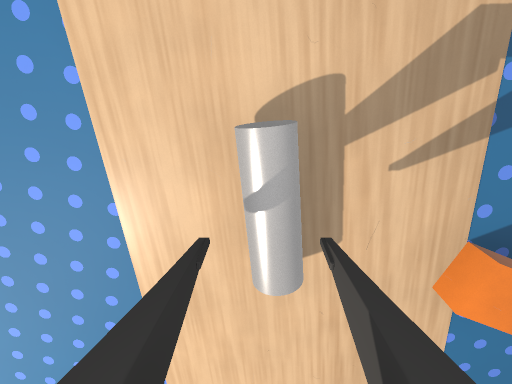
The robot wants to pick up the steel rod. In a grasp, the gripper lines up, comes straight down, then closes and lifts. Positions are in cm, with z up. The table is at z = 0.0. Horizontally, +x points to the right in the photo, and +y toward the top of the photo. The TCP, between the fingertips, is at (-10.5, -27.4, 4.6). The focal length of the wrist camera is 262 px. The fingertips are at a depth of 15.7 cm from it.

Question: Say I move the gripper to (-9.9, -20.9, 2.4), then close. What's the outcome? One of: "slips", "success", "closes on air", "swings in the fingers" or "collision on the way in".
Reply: slips

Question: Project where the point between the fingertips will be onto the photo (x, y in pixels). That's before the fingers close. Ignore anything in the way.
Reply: (274, 126)
